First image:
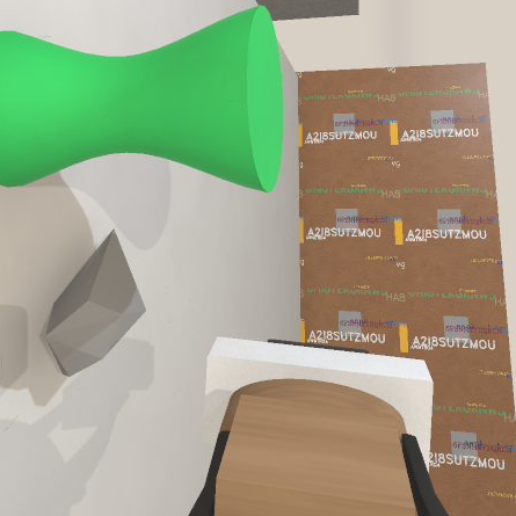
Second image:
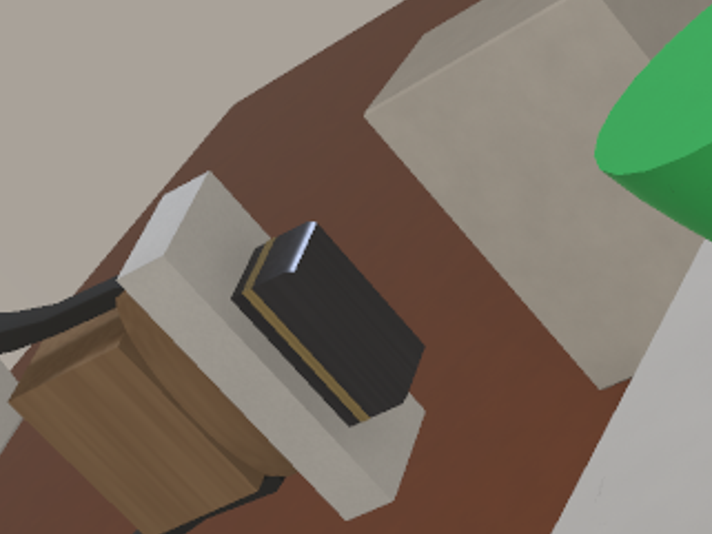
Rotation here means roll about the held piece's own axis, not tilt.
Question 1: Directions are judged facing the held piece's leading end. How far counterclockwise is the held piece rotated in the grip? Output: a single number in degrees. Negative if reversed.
5

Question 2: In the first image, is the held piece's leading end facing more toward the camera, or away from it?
Away

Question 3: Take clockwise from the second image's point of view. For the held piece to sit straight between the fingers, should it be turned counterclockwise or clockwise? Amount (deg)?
Clockwise, 5 degrees

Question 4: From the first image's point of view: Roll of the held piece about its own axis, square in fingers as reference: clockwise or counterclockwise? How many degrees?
Clockwise, 5 degrees

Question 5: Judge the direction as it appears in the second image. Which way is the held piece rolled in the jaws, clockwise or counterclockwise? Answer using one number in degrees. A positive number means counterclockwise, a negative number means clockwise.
5
